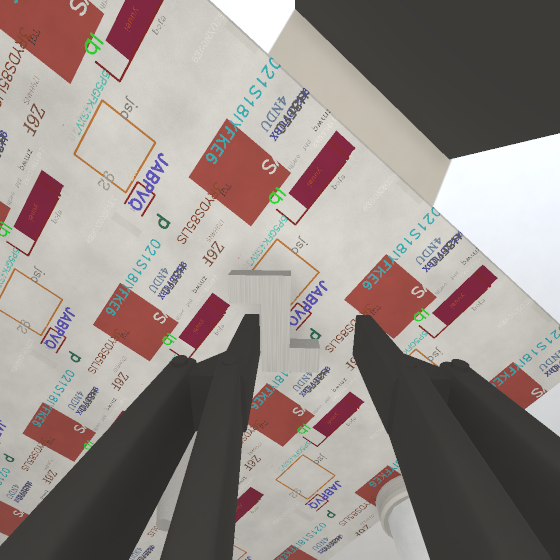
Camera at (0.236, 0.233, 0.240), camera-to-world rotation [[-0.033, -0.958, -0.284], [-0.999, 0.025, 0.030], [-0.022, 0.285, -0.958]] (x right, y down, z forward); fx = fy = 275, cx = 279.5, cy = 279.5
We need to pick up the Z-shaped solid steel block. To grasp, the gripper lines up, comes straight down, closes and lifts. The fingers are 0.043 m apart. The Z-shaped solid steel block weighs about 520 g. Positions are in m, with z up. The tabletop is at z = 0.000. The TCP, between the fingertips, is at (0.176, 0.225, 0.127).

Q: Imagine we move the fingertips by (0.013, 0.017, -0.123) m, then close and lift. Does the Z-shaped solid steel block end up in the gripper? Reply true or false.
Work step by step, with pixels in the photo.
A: Open fingertips: (252, 255) and (301, 255)
Their height above the table: 0.003 m
Way in: clear.
Between the pads: nothing. They close 0.004 m to the side of it.
Answer: false

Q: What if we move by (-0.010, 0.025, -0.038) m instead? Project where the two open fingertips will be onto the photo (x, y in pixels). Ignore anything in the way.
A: (225, 320) and (296, 321)

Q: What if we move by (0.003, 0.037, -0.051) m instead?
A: (209, 294) and (277, 294)

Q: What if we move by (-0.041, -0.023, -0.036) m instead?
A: (304, 364) and (374, 365)

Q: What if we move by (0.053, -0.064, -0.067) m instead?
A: (366, 205) and (435, 206)
